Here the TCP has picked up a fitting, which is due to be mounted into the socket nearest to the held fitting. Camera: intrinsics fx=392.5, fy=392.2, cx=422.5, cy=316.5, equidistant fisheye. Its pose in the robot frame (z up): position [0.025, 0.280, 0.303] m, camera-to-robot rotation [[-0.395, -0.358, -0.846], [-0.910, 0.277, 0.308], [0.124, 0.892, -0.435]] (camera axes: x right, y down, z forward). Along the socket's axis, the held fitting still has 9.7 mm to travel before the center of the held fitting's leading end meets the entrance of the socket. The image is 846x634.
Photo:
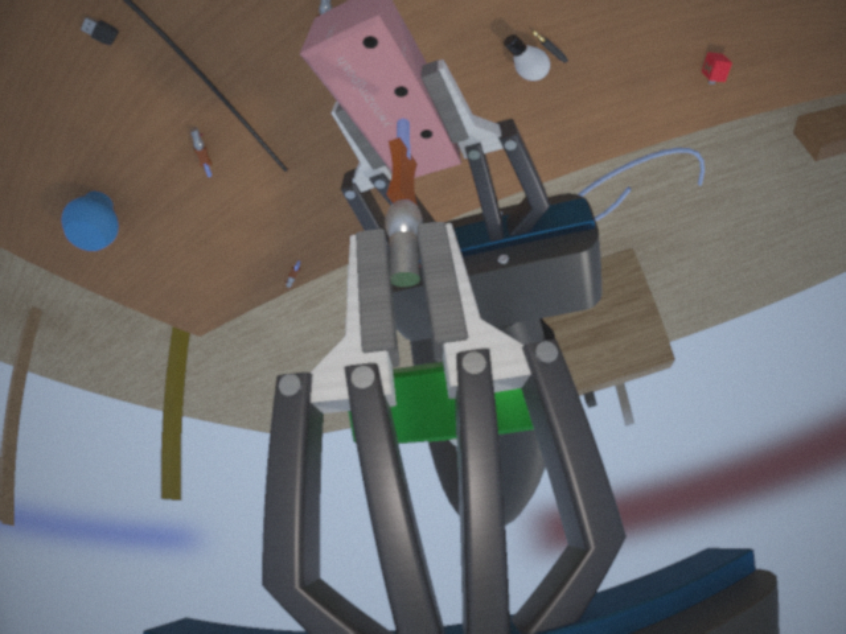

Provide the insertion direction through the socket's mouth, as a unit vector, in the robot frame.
[0.02, -0.11, -0.99]
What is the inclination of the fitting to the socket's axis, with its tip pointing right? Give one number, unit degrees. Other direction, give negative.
0
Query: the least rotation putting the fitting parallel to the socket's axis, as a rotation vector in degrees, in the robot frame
[0, 0, 0]
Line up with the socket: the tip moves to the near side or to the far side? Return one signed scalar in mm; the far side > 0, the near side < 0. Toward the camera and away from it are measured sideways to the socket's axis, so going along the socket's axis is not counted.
-6
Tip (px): (403, 123)
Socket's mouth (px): (401, 91)
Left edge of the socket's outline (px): (394, 91)
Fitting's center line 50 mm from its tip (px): (404, 247)
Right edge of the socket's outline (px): (407, 91)
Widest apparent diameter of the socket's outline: 13 px
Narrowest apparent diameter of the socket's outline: 10 px
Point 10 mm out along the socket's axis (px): (401, 108)
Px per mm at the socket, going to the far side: 2.3
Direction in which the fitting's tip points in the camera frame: [-0.03, -0.92, 0.38]
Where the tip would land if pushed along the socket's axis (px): (403, 106)
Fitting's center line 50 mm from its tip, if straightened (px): (404, 247)
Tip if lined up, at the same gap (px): (401, 108)
